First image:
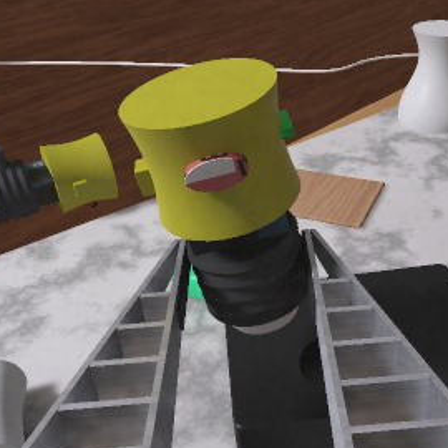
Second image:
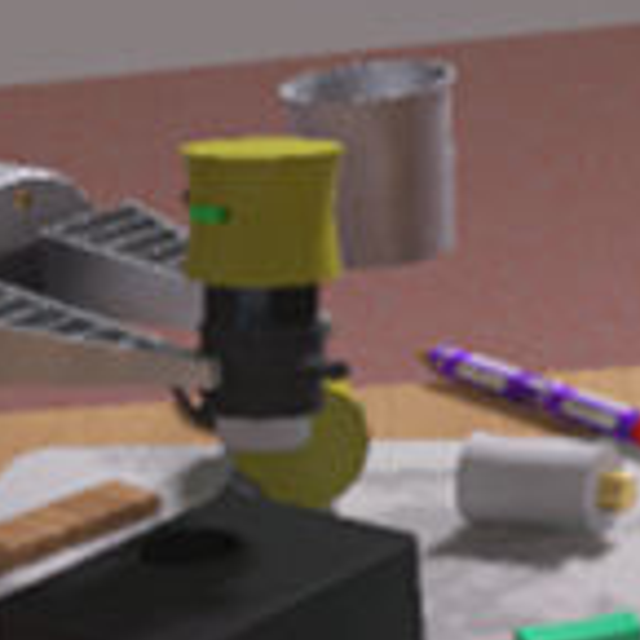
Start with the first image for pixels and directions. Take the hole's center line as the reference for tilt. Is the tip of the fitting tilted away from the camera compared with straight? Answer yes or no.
yes
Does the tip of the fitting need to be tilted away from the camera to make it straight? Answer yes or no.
no
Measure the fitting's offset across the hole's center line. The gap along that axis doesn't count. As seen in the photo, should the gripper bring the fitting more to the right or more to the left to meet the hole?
It should bring it more to the right.
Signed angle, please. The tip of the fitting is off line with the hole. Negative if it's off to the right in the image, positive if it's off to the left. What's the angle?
-9°
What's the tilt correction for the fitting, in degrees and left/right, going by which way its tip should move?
9° left
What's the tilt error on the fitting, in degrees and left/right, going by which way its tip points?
9° right
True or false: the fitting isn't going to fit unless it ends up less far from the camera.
True
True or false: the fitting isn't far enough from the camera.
False
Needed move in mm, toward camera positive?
2.5 mm
